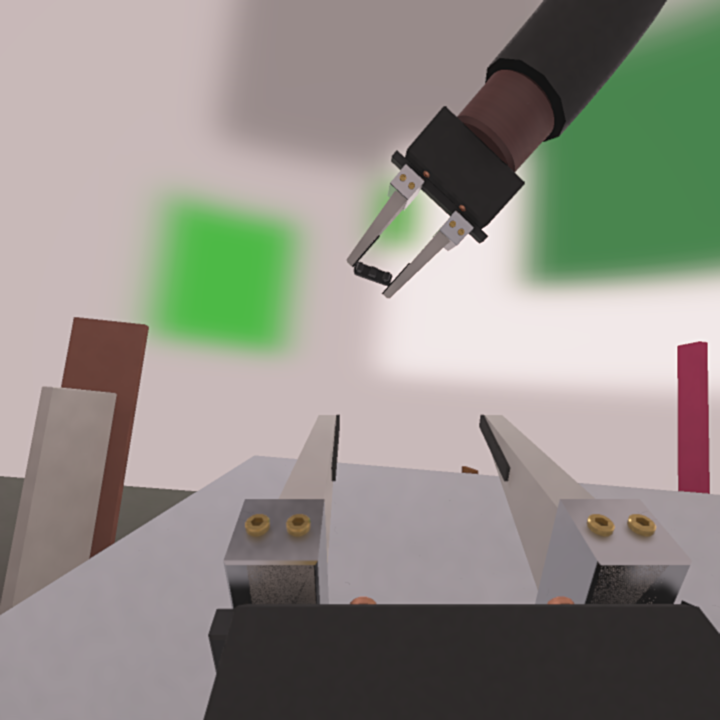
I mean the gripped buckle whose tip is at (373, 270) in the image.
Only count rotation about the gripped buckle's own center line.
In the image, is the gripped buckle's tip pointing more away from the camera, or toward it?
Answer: Toward

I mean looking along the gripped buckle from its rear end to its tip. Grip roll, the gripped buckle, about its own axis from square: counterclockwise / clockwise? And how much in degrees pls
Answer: 22.3° clockwise

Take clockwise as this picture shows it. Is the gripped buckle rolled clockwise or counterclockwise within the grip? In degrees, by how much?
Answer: 22.3° counterclockwise

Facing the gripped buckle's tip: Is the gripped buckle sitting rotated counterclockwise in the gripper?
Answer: Yes
